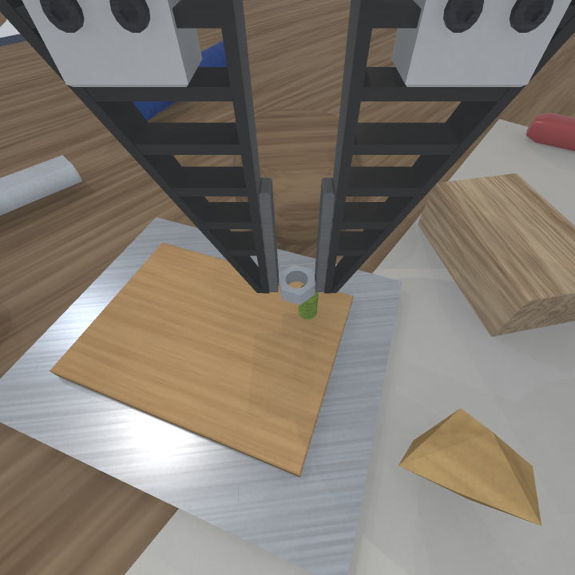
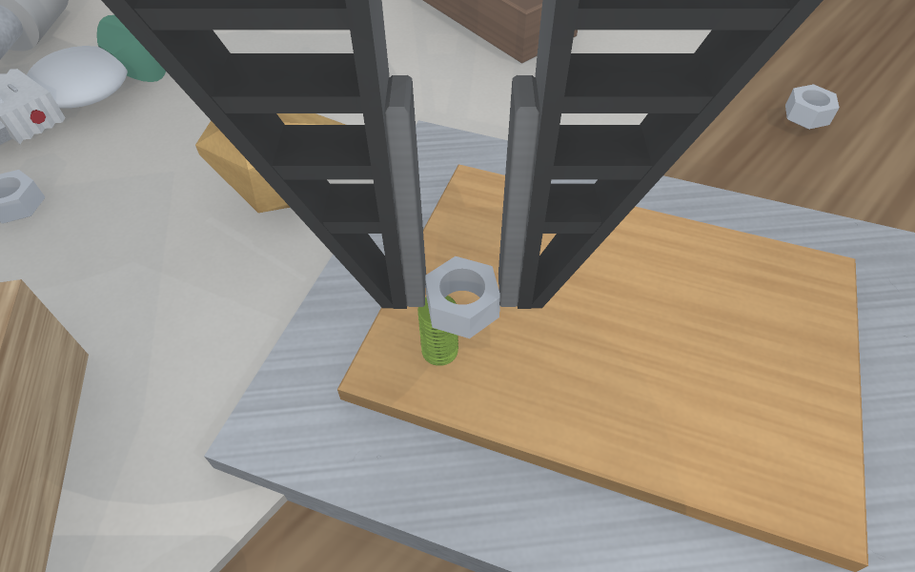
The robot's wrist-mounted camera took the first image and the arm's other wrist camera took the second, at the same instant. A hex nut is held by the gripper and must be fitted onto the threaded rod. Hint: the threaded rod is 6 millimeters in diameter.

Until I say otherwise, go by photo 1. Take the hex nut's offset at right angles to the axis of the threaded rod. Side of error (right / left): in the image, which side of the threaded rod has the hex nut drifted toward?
Left

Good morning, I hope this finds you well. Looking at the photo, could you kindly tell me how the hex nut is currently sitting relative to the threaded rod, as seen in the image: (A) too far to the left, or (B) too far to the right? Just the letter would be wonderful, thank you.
A
